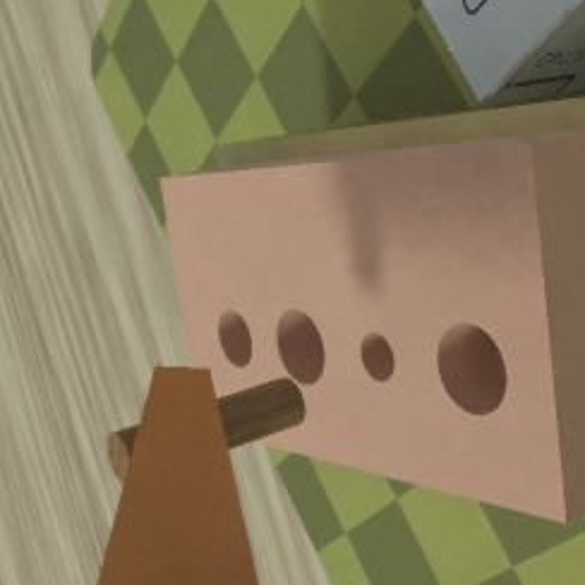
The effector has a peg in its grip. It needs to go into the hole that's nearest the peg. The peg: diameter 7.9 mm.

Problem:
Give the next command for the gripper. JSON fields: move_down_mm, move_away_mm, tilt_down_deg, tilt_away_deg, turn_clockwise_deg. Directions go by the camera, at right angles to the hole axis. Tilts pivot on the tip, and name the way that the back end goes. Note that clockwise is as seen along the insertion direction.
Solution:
{"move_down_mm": -2.6, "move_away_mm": -2.4, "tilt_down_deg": -1, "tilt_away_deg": -2, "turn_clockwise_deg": 0}
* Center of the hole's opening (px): (377, 357)
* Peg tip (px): (290, 401)
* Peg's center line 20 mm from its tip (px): (180, 438)
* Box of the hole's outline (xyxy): [360, 332, 394, 381]
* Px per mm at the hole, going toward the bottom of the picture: 6.2
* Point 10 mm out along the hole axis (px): (329, 372)
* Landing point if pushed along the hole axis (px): (373, 375)
